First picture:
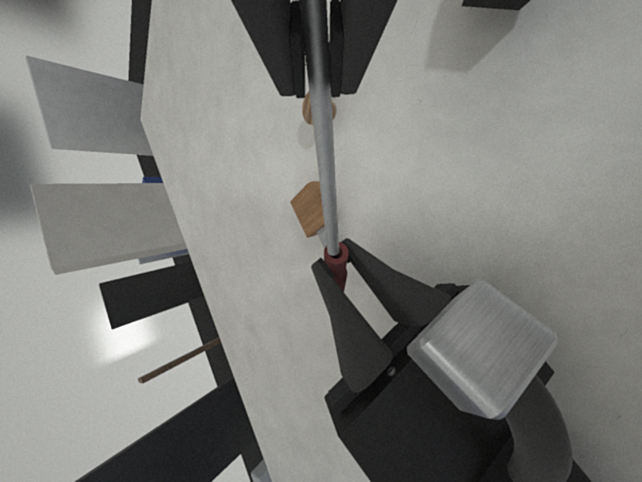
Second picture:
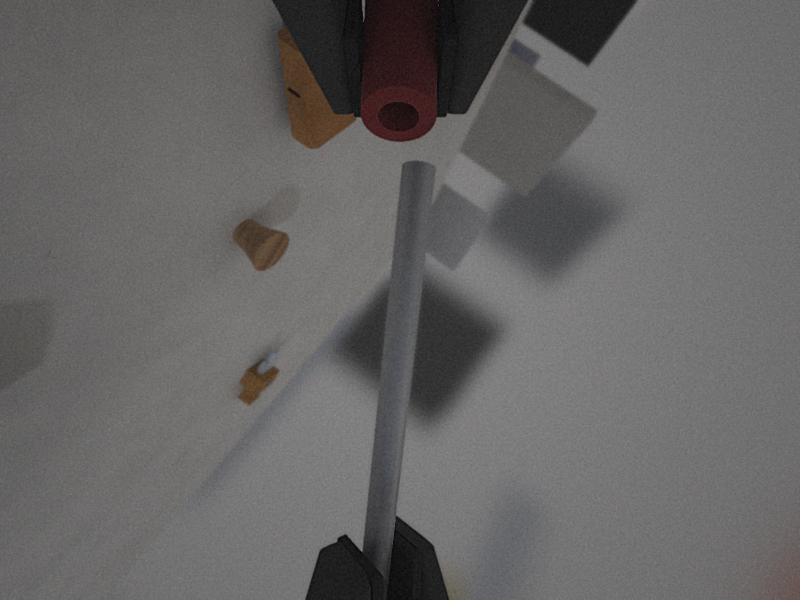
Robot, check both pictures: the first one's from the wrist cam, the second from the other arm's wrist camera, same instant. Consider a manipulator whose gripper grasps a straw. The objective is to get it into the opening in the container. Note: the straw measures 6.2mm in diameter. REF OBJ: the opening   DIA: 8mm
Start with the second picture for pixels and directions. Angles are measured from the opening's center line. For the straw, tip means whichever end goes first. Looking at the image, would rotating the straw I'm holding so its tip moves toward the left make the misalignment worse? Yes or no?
No
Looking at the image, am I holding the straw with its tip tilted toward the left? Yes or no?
No
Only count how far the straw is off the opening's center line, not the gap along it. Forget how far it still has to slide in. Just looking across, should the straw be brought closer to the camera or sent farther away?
farther away
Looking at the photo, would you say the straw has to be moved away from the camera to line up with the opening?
Yes
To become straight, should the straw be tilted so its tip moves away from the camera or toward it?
It should be tilted so its tip moves away from the camera.
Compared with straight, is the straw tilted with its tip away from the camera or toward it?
It's tilted with its tip toward the camera.
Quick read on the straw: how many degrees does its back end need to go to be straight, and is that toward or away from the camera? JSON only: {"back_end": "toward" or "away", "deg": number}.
{"back_end": "toward", "deg": 11}
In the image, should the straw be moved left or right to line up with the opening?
Left
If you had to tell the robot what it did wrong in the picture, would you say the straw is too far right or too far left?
I'd say it's too far right.
